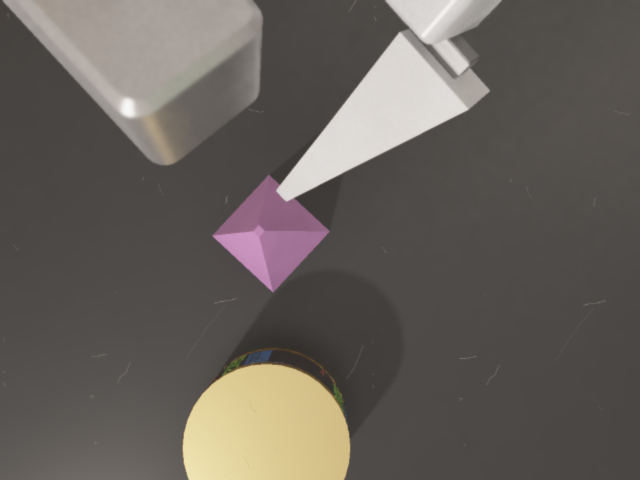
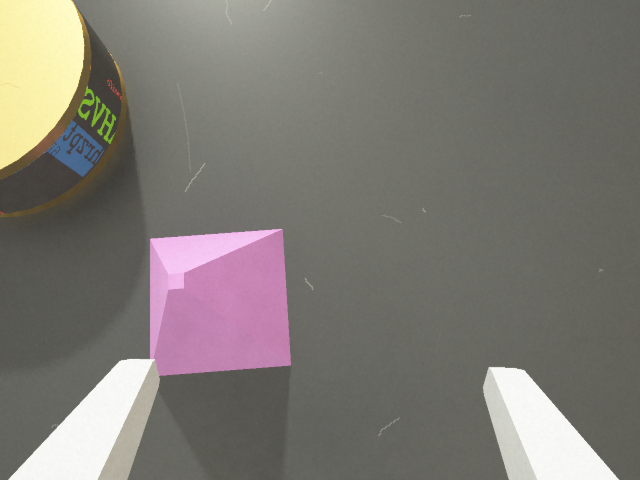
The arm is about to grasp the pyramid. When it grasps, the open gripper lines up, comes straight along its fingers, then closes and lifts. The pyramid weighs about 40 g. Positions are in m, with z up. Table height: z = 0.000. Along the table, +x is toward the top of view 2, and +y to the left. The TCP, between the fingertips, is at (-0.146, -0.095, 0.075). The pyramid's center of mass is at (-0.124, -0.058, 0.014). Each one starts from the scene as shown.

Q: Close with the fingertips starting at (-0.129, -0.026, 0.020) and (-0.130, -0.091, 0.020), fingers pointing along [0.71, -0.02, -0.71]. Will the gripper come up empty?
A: No.

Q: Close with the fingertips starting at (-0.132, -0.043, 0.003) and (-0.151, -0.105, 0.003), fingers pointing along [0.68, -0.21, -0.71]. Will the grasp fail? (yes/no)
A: yes

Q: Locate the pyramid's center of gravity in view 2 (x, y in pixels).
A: (209, 296)

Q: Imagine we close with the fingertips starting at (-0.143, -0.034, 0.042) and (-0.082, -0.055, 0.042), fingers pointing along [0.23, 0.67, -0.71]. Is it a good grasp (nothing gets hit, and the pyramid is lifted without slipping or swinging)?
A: No.

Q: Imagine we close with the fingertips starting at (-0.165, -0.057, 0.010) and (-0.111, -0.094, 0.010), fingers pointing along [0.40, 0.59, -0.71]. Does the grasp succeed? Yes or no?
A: No

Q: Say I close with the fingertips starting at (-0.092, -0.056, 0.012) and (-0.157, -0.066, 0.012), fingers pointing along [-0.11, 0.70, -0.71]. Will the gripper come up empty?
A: No.

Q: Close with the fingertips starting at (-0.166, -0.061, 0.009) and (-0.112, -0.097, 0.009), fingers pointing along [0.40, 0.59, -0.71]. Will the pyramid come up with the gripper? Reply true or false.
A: false

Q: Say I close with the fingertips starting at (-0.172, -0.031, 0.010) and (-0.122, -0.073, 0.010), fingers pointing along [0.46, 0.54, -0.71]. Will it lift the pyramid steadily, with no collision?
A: No

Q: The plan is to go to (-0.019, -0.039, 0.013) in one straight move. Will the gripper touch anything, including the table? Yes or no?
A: Yes

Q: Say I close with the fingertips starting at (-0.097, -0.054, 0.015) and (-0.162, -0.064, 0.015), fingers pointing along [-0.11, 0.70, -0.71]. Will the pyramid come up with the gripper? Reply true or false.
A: true

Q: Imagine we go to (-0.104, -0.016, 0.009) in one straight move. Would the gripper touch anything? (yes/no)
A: yes

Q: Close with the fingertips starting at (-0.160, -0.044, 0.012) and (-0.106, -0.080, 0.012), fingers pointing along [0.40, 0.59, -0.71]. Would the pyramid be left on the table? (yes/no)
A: yes

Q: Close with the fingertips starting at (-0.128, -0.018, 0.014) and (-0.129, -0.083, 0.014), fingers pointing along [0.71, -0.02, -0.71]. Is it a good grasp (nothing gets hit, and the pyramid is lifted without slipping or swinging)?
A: Yes.
